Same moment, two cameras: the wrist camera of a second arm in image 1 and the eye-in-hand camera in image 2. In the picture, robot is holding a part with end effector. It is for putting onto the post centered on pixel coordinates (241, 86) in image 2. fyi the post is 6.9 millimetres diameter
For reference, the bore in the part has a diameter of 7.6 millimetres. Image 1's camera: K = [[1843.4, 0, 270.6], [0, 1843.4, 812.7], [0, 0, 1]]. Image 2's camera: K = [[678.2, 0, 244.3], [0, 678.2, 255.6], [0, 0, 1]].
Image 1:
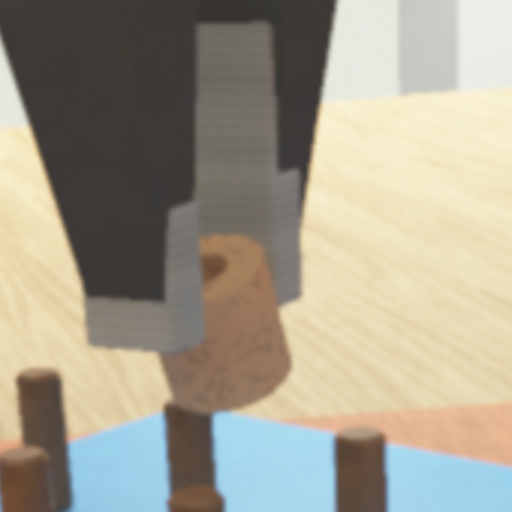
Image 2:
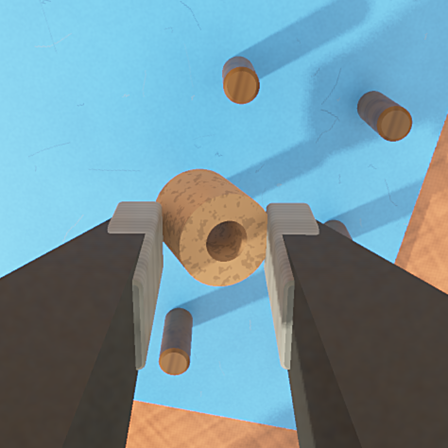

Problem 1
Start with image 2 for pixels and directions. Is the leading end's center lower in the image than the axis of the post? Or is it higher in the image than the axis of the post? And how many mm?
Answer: 23.2 mm lower
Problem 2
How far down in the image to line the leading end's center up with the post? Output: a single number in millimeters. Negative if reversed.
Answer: -23.2
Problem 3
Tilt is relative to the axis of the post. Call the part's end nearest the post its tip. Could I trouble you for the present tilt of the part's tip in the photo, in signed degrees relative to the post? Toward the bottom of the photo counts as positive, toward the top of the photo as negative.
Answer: -2°
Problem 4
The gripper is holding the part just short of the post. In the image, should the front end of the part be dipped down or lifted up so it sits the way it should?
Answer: down
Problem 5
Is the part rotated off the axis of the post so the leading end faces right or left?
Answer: Left
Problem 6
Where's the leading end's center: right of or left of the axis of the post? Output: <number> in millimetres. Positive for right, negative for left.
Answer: -9.1
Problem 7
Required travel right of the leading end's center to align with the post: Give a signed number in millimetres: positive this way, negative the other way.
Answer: 9.1
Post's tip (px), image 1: (359, 432)
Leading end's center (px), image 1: (231, 377)
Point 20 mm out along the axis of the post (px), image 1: (356, 271)
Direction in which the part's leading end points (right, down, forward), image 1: [0.23, 0.69, 0.69]
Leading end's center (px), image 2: (195, 211)
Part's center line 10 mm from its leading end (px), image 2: (213, 228)
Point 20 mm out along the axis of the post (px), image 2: (246, 103)
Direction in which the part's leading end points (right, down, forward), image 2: [-0.39, -0.37, 0.84]
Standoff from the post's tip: 3.0 mm
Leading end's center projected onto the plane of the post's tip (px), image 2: (196, 206)
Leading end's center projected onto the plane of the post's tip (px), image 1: (232, 400)
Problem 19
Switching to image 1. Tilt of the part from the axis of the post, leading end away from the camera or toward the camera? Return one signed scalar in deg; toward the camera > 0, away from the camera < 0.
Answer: -18
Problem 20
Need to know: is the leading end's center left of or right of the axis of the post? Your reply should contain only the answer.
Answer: Left
